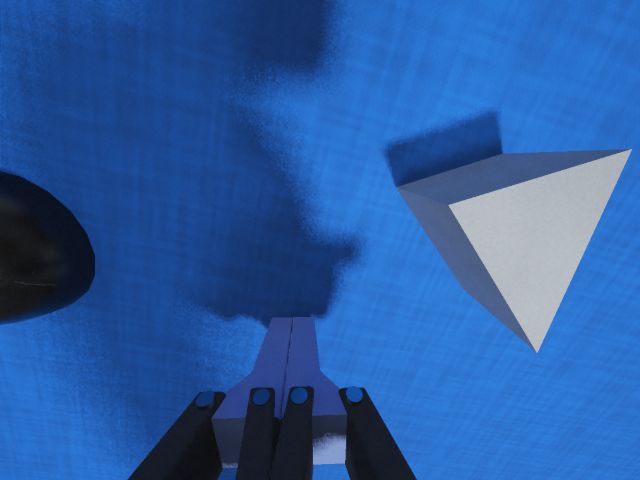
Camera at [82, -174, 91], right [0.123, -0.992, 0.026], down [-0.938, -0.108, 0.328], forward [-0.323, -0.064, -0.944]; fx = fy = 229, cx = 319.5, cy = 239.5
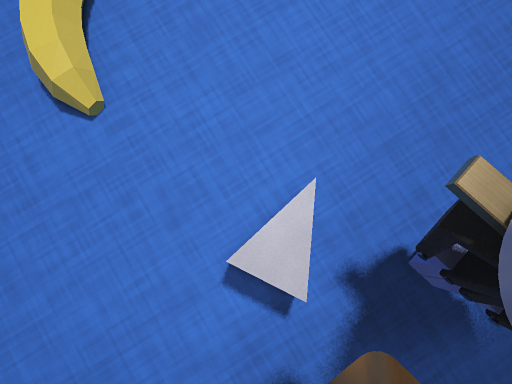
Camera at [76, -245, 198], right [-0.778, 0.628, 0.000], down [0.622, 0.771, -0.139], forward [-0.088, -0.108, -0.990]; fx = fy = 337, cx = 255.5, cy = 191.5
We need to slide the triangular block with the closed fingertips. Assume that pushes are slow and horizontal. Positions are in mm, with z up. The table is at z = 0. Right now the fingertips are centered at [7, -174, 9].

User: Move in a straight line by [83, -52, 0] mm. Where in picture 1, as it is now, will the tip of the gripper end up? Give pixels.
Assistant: [467, 153]

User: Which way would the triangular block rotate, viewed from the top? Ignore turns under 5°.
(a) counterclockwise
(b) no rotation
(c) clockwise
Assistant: c
